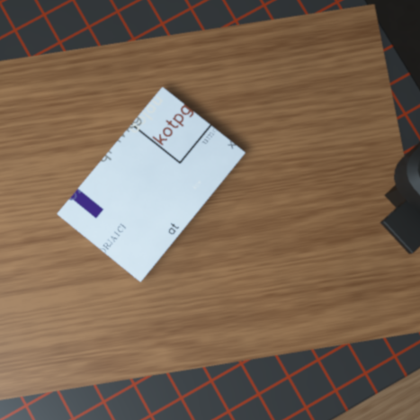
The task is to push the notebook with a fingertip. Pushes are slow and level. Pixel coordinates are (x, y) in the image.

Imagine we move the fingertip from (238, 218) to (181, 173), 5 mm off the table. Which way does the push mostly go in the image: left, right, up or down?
left

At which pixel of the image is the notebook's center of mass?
(151, 184)

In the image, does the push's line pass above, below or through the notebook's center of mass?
Above it

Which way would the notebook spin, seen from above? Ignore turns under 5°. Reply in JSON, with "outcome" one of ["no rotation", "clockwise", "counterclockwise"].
{"outcome": "counterclockwise"}
